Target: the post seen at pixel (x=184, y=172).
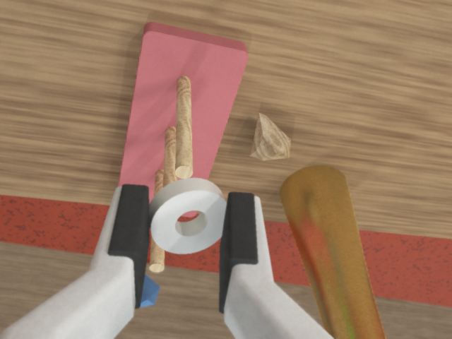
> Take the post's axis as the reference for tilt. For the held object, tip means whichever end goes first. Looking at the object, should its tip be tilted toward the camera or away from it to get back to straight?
toward

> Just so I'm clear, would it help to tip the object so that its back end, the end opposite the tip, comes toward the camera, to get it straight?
No

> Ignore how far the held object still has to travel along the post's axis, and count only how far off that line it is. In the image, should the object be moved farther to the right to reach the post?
No

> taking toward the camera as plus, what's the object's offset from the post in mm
+15 mm

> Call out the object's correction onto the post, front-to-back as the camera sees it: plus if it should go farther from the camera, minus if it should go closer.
+15 mm

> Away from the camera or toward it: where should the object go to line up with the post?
Away from it

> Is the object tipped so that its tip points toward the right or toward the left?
Its tip points toward the left.
